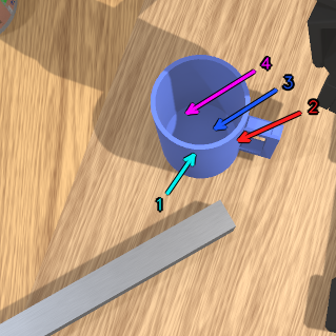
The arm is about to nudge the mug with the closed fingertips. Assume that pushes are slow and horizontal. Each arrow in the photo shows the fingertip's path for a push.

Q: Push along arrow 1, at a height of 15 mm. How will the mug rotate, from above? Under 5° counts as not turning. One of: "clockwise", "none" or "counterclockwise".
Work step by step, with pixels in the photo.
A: The push goes from (167, 193) to (193, 155).
In the photo, it goes mostly up.
The center of mass is at (207, 127). Projected to the push's height, it's at (207, 136).
The push's line passes through the center of mass.
Pushing up, through the center of mass, slides it with almost no turn.
Answer: none
